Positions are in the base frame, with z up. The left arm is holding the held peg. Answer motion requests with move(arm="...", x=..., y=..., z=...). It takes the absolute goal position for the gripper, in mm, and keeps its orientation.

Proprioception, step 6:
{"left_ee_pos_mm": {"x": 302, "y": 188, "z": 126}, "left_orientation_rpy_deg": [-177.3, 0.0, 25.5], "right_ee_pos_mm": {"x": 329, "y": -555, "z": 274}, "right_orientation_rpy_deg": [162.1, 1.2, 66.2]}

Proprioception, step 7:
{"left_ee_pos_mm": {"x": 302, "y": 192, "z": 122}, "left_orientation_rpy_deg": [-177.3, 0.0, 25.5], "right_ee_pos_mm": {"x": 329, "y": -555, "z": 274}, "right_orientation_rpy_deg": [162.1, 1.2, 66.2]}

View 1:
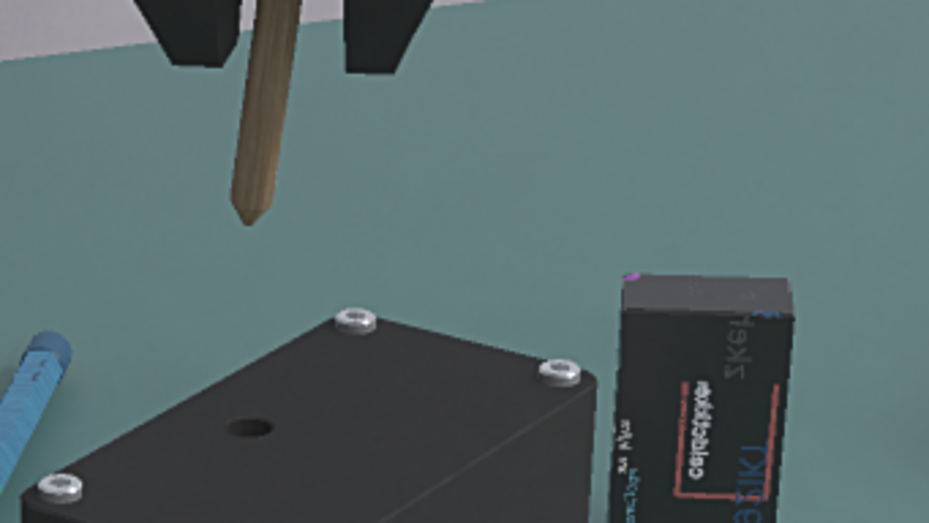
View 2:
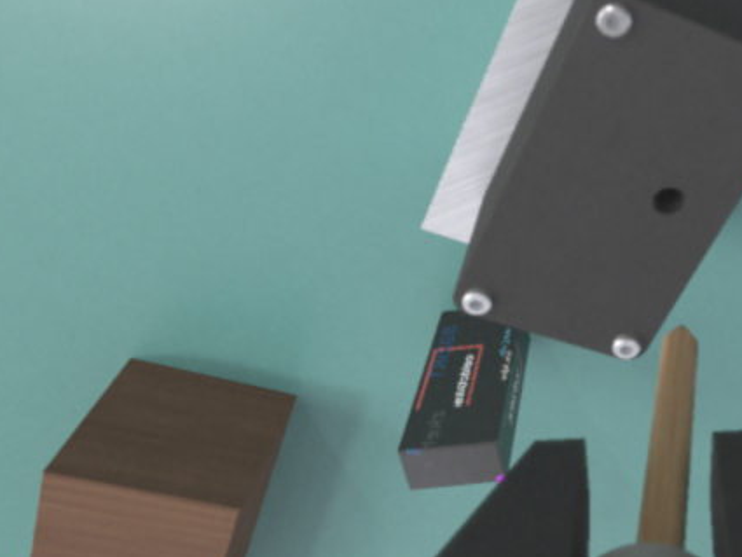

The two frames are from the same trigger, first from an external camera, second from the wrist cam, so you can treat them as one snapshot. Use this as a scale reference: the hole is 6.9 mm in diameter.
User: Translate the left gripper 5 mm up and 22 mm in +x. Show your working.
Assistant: Now at {"x": 302, "y": 192, "z": 122}
Move by {"x": 22, "y": 0, "z": 5}
x: 302 + 22 = 324
y: 192 + 0 = 192
z: 122 + 5 = 127
=> move(arm="left", x=324, y=192, z=127)
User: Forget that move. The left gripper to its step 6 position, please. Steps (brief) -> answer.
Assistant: Now at {"x": 302, "y": 192, "z": 122}
Move by {"x": 0, "y": -4, "z": 4}
x: 302 + 0 = 302
y: 192 - 4 = 188
z: 122 + 4 = 126
=> move(arm="left", x=302, y=188, z=126)
